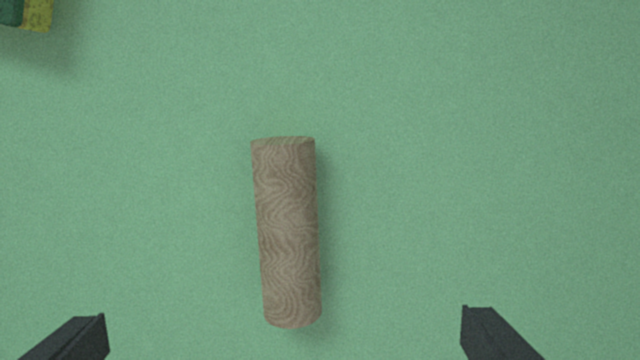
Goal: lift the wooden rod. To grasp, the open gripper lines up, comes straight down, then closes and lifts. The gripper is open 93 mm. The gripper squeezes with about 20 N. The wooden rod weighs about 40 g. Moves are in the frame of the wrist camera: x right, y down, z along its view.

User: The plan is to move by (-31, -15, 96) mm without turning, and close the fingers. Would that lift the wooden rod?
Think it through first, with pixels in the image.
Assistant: Open fingertips: (146, 230) and (331, 226)
Their height above the table: 14 mm
Way in: clear.
The fingers overlap it by 17 mm from their tips.
Width at the pads: 30 mm
Once gripped, the pads press on it head-on.
Weight: about 40 g
Center of mass: (288, 230), 1 mm horizontally from the middle of where it's gripped
The pads can hold that.
Answer: Yes

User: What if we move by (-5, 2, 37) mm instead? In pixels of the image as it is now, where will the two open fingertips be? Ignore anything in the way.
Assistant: (147, 299) and (409, 293)

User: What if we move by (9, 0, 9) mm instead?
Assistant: (156, 320) and (480, 312)

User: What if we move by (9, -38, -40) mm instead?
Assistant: (36, 195) and (603, 182)

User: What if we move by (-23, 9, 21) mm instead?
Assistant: (71, 334) and (365, 327)

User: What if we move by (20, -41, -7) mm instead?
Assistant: (173, 176) and (550, 168)

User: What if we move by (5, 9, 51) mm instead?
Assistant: (190, 304) and (427, 299)
